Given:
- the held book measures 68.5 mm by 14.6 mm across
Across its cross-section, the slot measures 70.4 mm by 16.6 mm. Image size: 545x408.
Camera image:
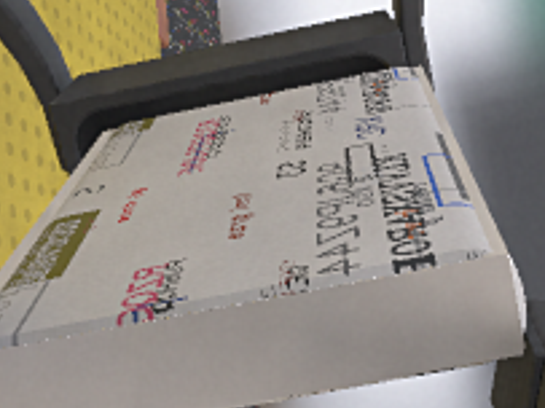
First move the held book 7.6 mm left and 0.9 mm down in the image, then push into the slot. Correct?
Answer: No. Tilt the held book's rear end 2° right, pivoting on its leading end. Then make that move, and push it straight in.
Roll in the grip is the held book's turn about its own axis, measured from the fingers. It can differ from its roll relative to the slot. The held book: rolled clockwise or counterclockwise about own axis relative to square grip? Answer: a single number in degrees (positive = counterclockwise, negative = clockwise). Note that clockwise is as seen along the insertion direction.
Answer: 18
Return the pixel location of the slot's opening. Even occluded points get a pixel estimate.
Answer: (235, 120)
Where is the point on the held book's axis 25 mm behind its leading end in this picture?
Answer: (262, 165)
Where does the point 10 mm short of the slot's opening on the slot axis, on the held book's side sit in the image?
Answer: (232, 133)
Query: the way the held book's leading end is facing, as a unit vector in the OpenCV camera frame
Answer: [0.03, -0.27, 0.96]
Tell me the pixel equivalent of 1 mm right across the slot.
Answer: 4.6
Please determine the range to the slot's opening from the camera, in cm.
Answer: 21.0 cm
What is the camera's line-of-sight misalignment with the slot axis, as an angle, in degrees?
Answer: 15
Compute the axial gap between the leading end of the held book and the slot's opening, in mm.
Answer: 8.6
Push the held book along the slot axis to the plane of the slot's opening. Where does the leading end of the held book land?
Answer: (270, 116)
